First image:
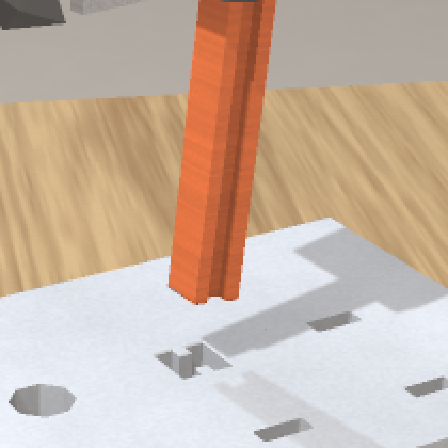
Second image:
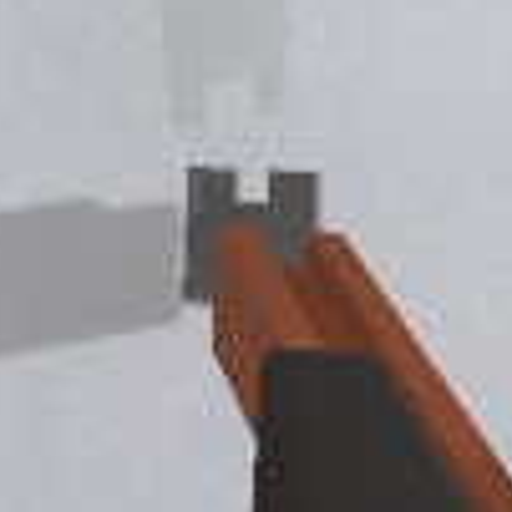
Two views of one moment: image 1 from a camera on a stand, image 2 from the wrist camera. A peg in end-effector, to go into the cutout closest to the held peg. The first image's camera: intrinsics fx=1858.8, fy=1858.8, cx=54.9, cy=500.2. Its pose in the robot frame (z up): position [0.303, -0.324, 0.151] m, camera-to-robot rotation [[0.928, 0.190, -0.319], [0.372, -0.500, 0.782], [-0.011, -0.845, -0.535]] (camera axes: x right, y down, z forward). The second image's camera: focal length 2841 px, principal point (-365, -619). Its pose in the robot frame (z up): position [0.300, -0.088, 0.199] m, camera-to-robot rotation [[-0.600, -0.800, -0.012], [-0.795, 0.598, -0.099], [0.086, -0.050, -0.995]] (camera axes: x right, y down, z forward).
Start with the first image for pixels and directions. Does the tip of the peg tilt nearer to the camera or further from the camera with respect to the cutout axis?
Nearer
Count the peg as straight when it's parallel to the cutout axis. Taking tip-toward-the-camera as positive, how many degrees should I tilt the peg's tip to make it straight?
-7 degrees
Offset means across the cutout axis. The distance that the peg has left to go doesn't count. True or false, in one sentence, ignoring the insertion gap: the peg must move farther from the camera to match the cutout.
False, it must not move farther from the camera.
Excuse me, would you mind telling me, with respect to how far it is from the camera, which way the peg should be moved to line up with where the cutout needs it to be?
Nearer the camera
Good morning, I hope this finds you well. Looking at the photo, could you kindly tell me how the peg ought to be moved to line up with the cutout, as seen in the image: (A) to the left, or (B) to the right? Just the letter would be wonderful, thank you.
A
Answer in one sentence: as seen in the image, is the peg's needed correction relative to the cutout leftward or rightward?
Its needed correction is leftward.
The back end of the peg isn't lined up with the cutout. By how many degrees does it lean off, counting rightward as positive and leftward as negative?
+5°
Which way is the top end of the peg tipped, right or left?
It's tipped right.
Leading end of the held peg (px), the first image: (202, 294)
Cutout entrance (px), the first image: (193, 359)
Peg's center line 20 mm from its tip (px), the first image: (219, 152)
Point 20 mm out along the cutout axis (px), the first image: (197, 227)
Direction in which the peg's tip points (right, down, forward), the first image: [-0.08, 0.89, 0.44]
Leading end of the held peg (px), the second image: (275, 288)
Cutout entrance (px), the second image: (251, 238)
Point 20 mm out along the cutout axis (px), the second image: (364, 331)
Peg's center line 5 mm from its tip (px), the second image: (292, 316)
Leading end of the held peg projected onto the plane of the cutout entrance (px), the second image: (227, 246)
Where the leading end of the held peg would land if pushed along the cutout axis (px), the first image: (200, 355)
